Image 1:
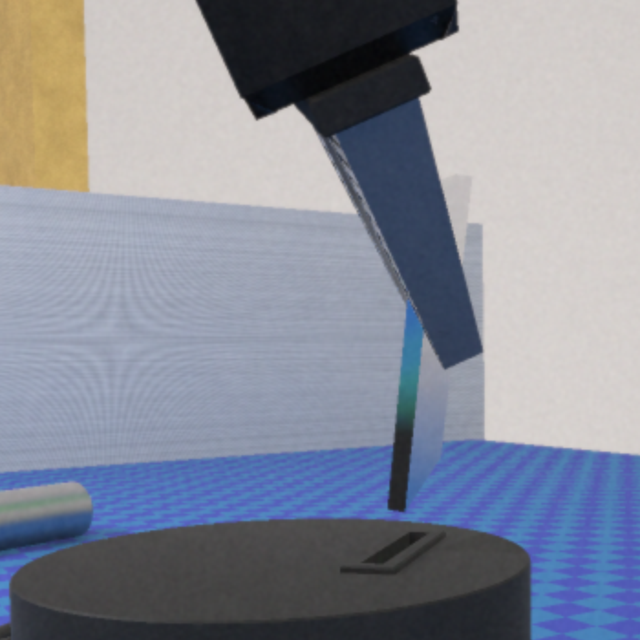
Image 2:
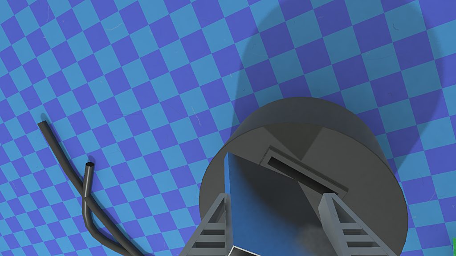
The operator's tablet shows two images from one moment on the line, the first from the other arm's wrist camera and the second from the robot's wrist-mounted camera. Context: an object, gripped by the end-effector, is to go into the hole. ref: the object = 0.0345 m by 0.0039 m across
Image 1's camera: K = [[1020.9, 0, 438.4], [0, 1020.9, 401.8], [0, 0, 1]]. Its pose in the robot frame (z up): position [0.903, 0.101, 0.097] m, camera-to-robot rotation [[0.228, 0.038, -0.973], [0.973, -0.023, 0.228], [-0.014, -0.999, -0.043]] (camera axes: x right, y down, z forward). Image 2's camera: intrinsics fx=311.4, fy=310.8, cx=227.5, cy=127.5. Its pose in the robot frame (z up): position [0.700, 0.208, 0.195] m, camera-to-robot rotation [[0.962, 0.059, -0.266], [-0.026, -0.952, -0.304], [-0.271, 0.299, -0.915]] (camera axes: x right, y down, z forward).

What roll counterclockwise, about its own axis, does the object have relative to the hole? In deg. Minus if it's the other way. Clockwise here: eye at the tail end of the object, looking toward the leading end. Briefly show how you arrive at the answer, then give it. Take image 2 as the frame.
Across its leading end, its midline runs from [225, 155] to [295, 184]
Matched to the hole, that would run from [226, 154] to [294, 185]
So it's rolled about 2° counterclockwise
Answer: 2

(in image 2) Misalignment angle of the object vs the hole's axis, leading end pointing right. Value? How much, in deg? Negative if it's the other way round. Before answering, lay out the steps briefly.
Leading end at [261, 169]
50 mm back along its center line: [282, 235]
If it were straight, that would be at [232, 239]
The difference has a component of 47.4 px right
At about 3.42 px/mm, that's 47.4 / 3.42 = 13.9 mm
Its tail end leans asin(13.9 / 50) = 16° that way, so its leading end points left
Answer: -16

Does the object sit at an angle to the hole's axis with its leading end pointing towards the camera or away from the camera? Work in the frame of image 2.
away

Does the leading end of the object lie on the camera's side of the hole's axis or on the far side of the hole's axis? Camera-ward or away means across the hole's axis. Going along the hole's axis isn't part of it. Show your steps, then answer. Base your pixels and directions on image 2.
Image 2: leading end at [261, 169], hole at [302, 178]
Image 1: leading end at [415, 482], hole at [397, 546]
Let g be the gap along the axis, d the offset away from image 2's camera, and s the offset to the right in image 2
s ≈ -19.0 mm
In image 2 it looks -1.1 mm out along the axis: 0.45 g + 0.89 d + 0.12 s = -1.1
In image 1 it looks 14.3 mm out along the axis: 0.98 g - 0.18 s = 14.3
Solving: g = 11.1 mm, d = -4.3 mm
Answer: camera's side

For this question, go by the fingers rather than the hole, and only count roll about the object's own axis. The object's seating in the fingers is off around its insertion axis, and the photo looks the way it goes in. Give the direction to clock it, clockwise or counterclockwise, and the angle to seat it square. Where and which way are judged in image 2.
counterclockwise, 23°

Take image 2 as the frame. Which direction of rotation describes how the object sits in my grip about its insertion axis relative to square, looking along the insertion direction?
Clockwise
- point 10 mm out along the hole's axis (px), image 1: [396, 498]
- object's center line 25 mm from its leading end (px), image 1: [426, 376]
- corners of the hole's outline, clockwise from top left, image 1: [359, 563], [409, 532], [429, 532], [383, 563]
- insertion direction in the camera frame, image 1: [0.01, 1.00, 0.04]
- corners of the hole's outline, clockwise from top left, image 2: [271, 156], [338, 193], [333, 201], [267, 163]
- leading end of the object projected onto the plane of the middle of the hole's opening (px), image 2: [265, 160]
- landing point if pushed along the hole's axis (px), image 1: [416, 530]
